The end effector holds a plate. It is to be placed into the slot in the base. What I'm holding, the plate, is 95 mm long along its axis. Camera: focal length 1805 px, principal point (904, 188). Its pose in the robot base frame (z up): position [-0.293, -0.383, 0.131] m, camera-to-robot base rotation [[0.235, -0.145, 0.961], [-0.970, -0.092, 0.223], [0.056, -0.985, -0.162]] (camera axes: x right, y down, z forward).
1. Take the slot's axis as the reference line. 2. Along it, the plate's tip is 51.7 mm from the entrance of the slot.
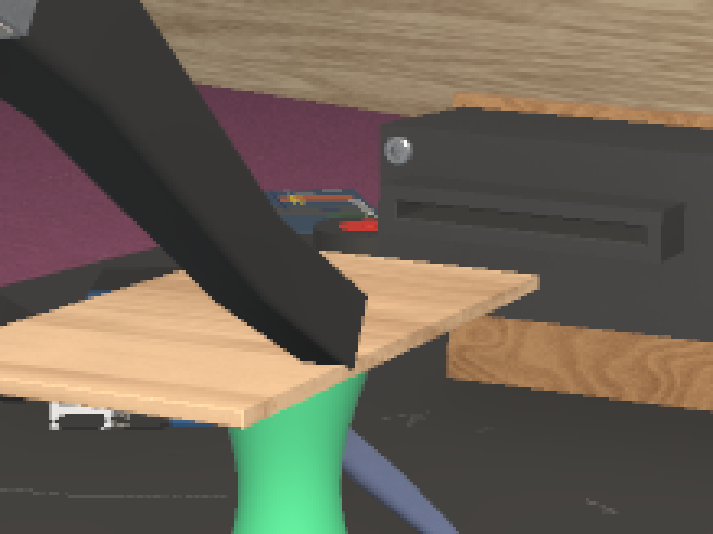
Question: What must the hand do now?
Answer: It's lined up and straight, so slide it straight in.
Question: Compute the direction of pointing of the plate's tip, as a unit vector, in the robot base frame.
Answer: [1.00, 0.00, 0.01]
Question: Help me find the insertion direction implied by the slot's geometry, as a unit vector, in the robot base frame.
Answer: [1.00, 0.00, 0.00]
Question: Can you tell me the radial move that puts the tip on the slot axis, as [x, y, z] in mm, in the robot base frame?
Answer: [0.0, 0.0, -0.1]
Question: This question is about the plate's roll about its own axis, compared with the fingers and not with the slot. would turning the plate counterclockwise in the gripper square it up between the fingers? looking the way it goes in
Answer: yes
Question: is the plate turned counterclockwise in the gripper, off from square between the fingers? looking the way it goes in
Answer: no
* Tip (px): (398, 266)
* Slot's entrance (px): (517, 222)
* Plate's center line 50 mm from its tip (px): (246, 324)
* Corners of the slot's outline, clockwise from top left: (395, 202), (644, 227), (644, 244), (395, 217)
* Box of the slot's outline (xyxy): [395, 202, 644, 244]
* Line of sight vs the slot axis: 27 deg
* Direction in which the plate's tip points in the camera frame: [0.24, -0.15, 0.96]
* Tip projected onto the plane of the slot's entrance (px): (517, 222)
